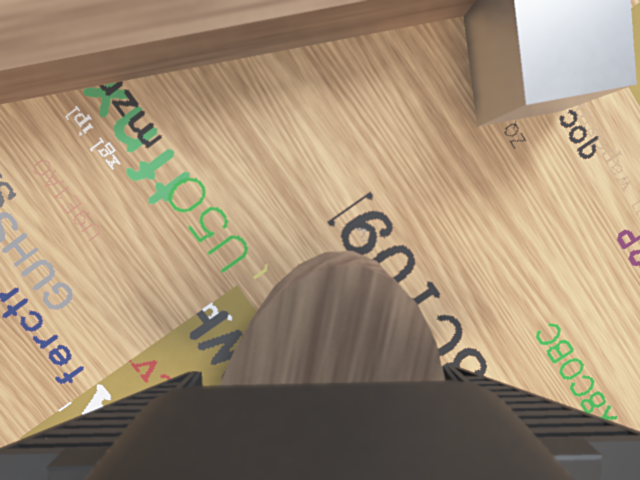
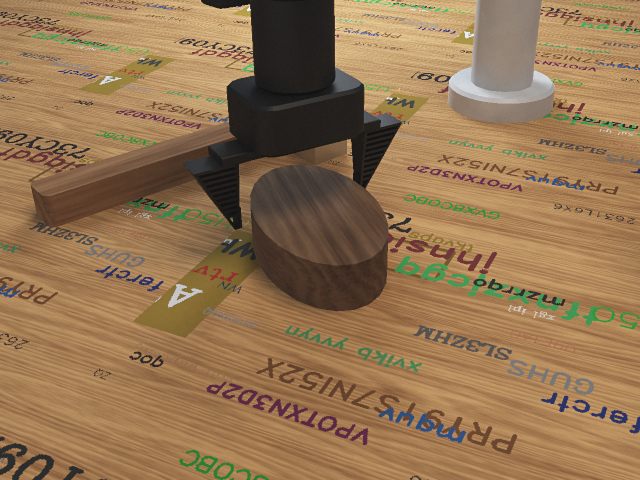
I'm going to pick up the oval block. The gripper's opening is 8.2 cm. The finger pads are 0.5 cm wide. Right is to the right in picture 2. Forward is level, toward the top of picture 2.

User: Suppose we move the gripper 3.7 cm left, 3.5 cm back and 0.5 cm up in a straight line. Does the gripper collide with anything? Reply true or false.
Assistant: true
